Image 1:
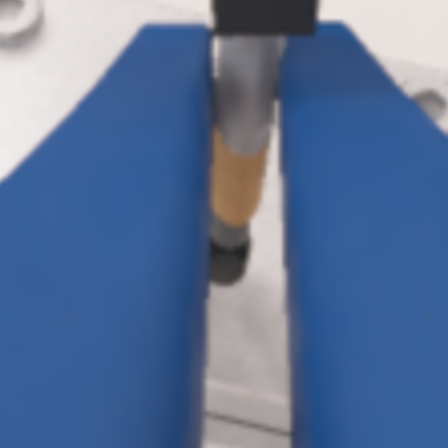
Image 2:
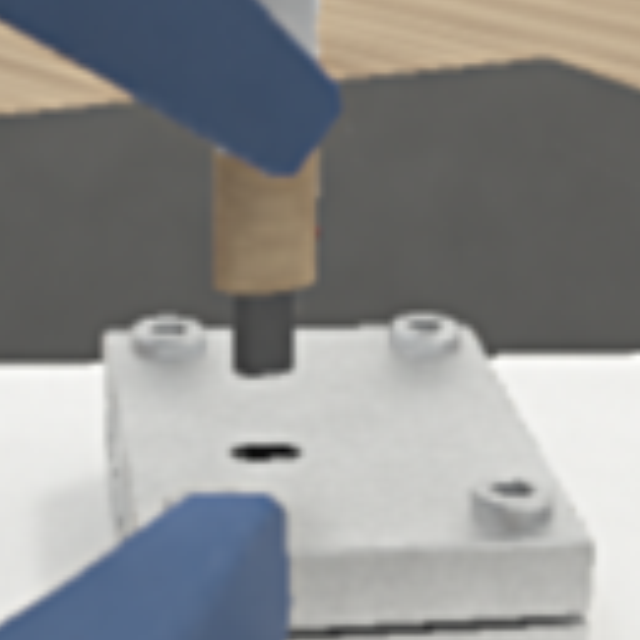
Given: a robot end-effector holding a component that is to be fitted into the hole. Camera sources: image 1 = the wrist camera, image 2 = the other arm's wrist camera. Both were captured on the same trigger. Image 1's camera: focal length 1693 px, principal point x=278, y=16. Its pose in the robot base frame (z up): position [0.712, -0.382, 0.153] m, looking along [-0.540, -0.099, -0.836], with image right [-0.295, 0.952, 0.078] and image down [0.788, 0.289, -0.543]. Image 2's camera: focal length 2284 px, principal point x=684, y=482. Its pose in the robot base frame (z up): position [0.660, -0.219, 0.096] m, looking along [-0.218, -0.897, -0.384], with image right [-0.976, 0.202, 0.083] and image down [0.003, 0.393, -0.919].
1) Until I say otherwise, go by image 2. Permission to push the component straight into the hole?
Not yet. Turn the component 17 degrees clockwise, as seen from its top. Then slide it straight in.
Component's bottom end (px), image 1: x=228, y=219
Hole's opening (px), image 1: x=226, y=254
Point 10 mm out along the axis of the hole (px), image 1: x=233, y=200
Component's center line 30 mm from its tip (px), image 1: x=253, y=15
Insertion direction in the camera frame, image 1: [-0.08, 0.54, 0.84]
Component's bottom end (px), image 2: x=263, y=370
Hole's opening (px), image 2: x=265, y=452
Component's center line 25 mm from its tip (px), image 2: x=267, y=62
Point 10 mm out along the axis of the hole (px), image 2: x=267, y=336
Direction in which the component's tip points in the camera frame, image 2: [-0.08, 0.92, 0.38]
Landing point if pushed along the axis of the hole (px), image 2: x=262, y=451
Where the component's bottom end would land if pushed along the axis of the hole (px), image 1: x=224, y=256
